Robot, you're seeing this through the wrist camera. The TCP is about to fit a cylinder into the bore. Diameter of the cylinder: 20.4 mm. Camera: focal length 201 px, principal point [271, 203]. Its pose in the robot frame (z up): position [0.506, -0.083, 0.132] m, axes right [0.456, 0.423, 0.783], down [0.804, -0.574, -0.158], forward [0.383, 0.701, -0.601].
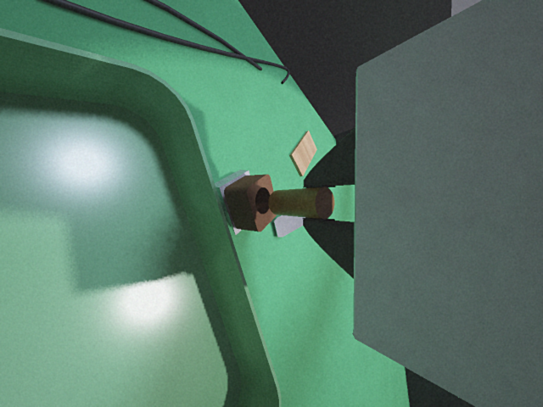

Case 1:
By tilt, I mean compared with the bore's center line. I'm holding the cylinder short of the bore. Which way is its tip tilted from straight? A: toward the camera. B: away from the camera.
B

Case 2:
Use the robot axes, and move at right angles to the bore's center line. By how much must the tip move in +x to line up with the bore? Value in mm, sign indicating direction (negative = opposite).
-3.7

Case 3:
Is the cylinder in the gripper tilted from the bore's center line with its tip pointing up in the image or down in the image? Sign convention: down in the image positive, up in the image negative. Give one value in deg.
1

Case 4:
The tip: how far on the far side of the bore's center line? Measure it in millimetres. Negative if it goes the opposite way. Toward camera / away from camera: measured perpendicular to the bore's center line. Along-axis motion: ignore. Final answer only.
4.9

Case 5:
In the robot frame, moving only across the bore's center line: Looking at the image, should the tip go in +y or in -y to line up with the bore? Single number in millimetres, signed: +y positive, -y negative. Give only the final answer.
-3.4

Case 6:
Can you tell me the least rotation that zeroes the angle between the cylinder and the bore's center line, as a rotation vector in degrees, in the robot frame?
[-14, 12, 3]

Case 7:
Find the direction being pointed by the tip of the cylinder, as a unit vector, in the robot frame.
[0.00, 0.28, -0.96]

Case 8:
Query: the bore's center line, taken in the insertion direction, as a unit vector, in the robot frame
[-0.21, 0.03, -0.98]

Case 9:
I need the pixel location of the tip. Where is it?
[278, 202]

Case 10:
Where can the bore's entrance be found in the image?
[263, 200]

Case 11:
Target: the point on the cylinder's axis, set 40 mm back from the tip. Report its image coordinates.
[318, 202]

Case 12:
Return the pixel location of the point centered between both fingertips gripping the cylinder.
[307, 202]

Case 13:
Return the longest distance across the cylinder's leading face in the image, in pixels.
25 px

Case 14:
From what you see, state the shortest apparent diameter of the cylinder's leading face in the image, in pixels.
19 px

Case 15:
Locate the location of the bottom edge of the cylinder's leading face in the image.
[278, 215]

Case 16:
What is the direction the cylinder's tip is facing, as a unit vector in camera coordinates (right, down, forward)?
[-0.63, -0.01, 0.78]

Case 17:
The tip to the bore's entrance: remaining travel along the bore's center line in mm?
11.3 mm

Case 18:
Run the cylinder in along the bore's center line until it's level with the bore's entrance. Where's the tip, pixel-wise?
[266, 202]
